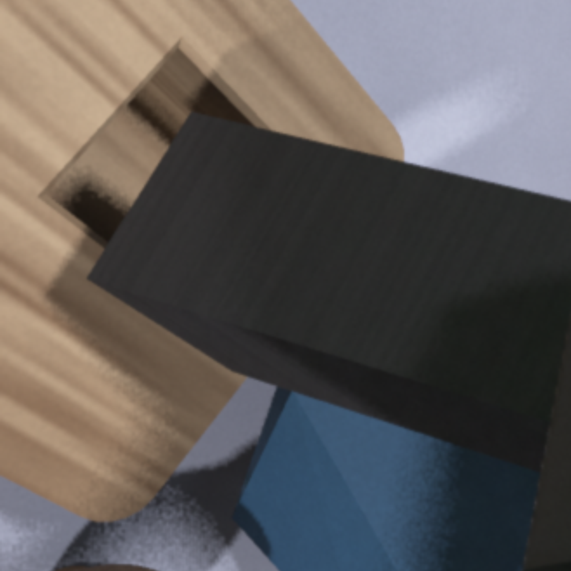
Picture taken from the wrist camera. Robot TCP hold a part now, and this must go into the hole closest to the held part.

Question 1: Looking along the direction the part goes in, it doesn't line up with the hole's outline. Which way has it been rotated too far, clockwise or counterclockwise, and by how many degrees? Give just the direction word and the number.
counterclockwise 5.0

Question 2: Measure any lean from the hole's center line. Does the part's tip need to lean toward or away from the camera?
It needs to lean away from the camera.

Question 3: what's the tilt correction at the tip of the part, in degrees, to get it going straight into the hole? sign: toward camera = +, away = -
-8.5°

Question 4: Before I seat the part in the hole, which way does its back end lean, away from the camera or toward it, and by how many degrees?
Away from the camera, by 8.5 degrees.

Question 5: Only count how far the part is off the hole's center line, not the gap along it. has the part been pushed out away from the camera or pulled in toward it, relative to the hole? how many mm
pulled in toward the camera, 2.5 mm

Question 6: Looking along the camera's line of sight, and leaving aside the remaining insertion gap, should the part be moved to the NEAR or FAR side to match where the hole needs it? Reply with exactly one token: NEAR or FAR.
FAR

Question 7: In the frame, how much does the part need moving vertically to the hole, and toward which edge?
6.1 mm, toward the top edge

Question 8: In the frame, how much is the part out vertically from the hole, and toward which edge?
6.1 mm, toward the bottom edge
